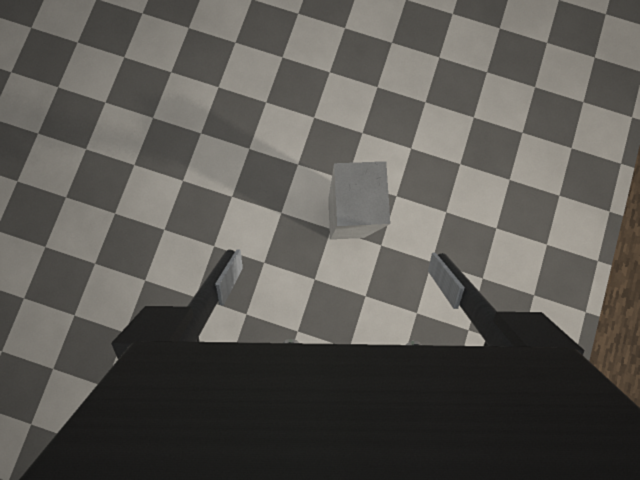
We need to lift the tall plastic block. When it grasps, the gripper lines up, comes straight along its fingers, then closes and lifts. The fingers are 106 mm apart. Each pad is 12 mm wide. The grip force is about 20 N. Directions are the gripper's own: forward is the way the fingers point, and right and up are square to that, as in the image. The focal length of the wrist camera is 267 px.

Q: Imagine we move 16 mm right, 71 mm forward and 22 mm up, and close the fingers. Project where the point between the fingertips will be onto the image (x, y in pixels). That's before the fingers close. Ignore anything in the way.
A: [353, 189]

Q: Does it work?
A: Yes
